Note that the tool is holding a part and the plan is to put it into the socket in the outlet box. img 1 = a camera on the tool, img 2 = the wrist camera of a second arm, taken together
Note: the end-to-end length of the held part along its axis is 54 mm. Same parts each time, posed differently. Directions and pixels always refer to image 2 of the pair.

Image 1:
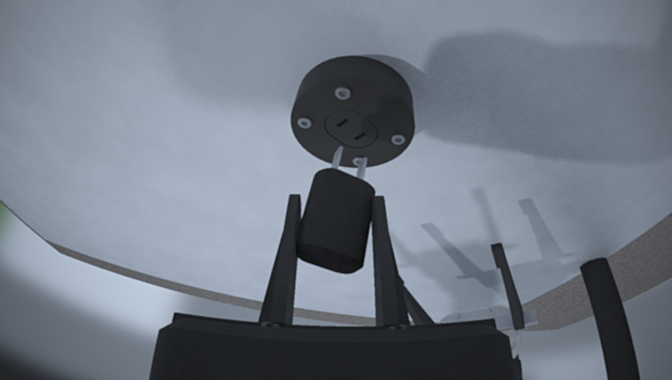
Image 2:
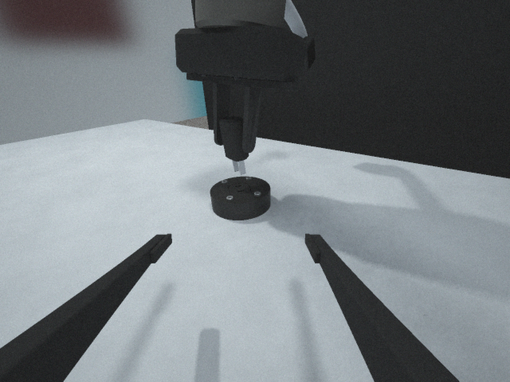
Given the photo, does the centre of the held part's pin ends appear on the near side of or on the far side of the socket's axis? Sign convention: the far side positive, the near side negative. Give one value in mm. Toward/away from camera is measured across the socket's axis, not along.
0.2
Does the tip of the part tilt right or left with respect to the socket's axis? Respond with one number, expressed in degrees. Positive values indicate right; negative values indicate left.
5
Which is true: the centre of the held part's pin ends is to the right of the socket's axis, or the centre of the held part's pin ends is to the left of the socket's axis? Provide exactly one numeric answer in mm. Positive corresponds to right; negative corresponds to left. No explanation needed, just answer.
1.8
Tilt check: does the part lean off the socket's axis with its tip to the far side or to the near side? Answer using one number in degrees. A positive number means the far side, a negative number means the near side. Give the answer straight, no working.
-2
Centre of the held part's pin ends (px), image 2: (239,172)
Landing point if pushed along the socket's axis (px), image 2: (241,188)
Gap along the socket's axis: 18.2 mm

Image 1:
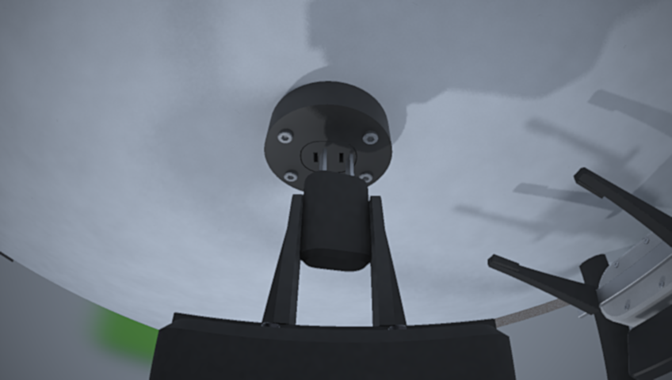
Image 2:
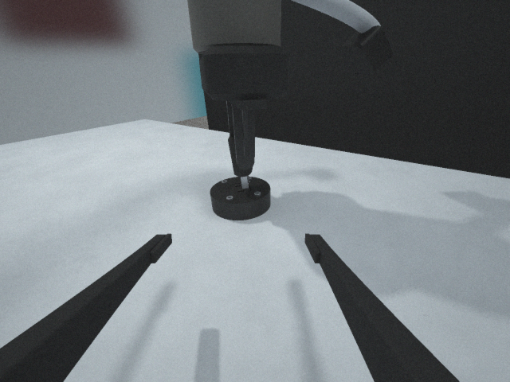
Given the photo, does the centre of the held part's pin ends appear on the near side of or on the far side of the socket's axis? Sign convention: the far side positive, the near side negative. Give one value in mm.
-2.7
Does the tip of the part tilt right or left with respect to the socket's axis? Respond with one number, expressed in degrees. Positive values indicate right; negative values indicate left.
5
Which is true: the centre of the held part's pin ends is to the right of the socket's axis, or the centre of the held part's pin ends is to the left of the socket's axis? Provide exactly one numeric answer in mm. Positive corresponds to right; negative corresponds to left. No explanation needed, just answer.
7.2
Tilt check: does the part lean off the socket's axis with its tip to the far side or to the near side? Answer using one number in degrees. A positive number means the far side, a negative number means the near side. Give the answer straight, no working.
1
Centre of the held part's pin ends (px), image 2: (246,185)
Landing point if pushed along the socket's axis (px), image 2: (246,189)
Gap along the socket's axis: 4.5 mm

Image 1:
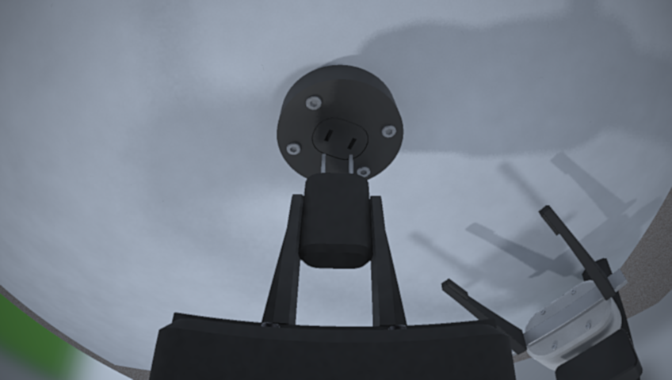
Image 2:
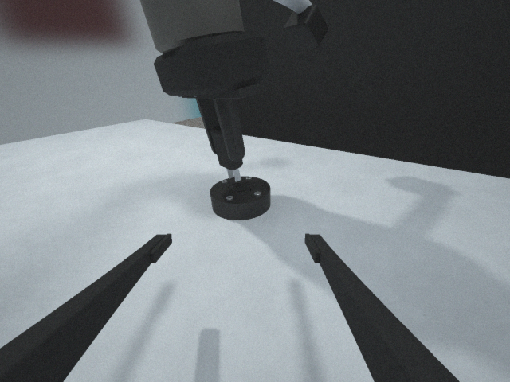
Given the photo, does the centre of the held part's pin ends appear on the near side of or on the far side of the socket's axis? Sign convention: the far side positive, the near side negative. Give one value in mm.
-0.2
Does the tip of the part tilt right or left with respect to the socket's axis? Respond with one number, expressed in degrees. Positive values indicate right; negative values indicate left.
8
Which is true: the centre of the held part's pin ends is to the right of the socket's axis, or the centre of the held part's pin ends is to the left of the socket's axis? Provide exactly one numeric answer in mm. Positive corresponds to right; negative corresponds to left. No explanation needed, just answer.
-3.9
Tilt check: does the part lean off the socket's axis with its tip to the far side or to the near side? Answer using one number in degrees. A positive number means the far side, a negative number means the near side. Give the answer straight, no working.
2
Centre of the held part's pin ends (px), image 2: (235,179)
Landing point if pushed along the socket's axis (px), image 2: (235,189)
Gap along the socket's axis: 11.2 mm

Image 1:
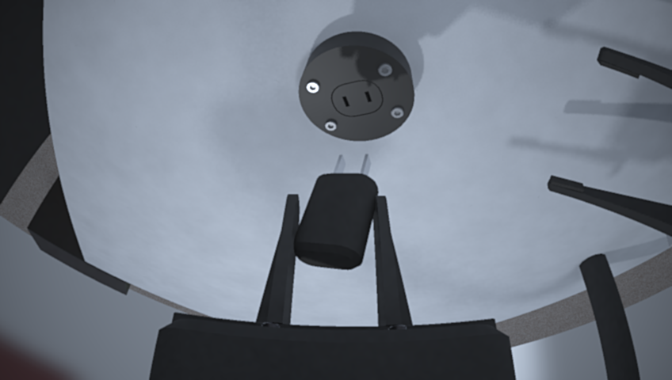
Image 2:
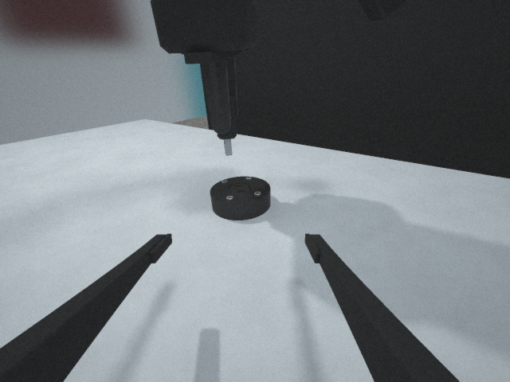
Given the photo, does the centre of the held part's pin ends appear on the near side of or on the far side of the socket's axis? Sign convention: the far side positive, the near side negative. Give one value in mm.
-0.3
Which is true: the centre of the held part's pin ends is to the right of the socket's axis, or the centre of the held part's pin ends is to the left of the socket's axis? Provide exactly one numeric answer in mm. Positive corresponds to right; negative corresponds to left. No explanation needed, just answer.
-7.7
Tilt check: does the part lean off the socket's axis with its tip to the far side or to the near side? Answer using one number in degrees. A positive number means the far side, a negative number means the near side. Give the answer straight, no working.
-8
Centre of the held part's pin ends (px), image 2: (228,154)
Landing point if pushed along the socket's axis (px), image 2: (232,189)
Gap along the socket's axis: 38.6 mm

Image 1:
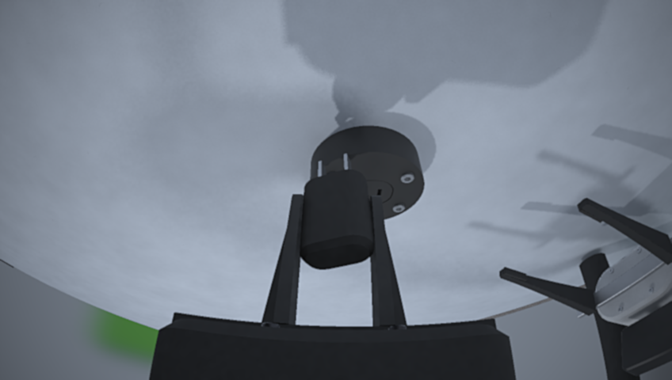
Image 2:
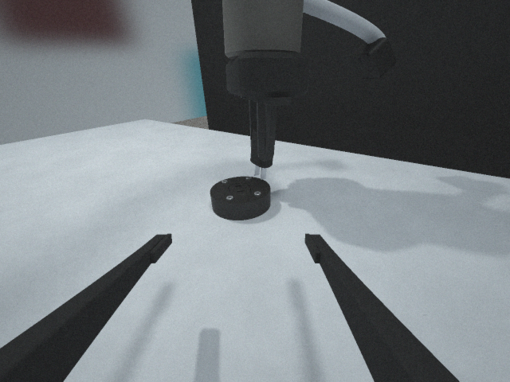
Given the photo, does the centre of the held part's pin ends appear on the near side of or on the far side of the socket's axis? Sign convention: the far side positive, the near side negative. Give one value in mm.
23.4
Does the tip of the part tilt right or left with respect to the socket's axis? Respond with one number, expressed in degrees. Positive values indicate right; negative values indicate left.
-8
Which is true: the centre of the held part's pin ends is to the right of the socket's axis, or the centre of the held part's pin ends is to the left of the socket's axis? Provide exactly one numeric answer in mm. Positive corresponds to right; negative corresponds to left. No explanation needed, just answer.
22.8
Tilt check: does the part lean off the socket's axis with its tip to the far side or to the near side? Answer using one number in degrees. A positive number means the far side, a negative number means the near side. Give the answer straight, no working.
-1
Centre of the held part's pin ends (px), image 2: (259,177)
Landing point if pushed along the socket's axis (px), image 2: (259,178)
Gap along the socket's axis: 1.2 mm
